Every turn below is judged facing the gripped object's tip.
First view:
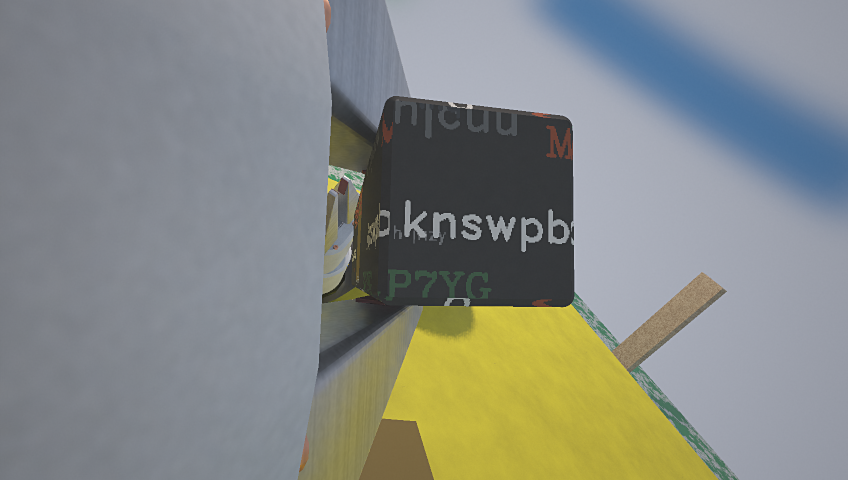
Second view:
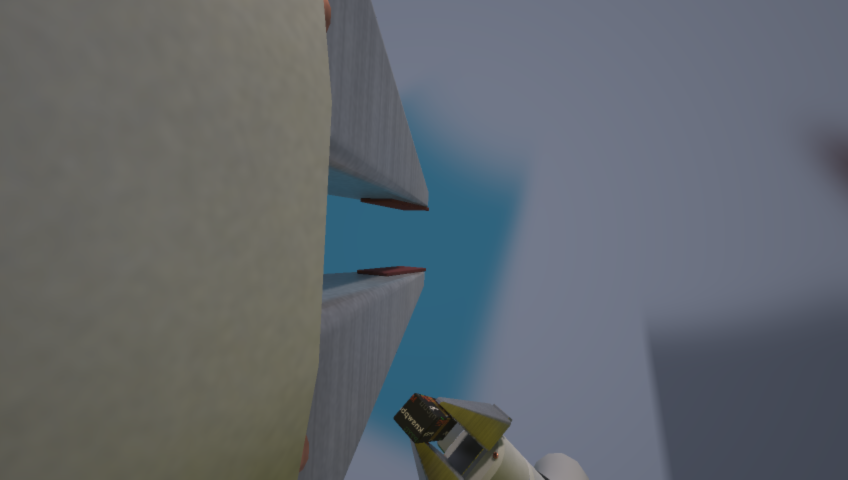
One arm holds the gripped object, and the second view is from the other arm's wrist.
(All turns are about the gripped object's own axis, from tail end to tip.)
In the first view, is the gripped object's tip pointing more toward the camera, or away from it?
away
